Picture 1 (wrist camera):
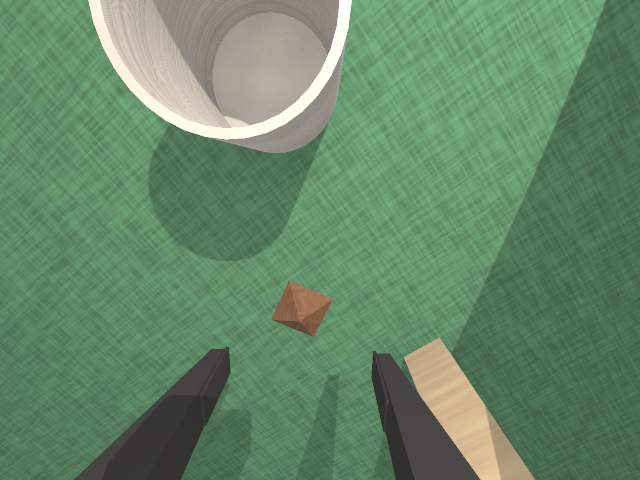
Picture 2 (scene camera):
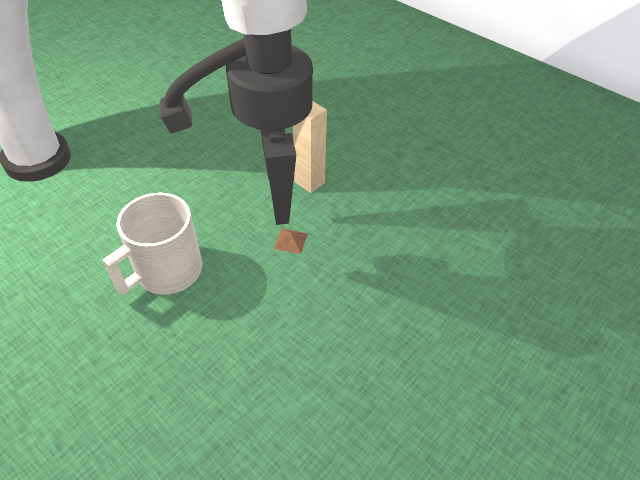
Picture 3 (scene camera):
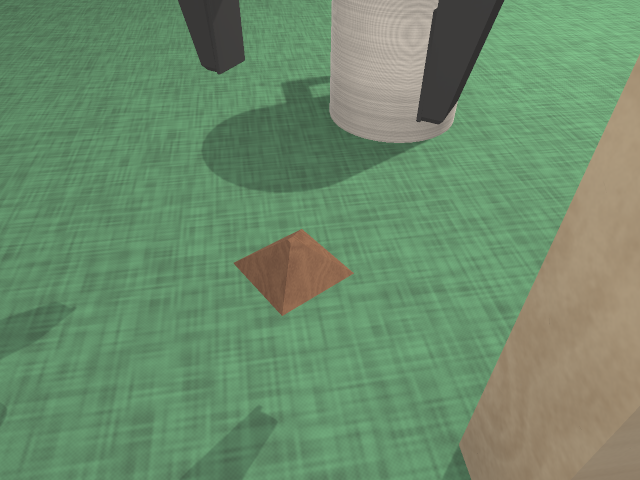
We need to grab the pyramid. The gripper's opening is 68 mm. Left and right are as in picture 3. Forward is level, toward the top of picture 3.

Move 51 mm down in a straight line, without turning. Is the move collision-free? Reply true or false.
true
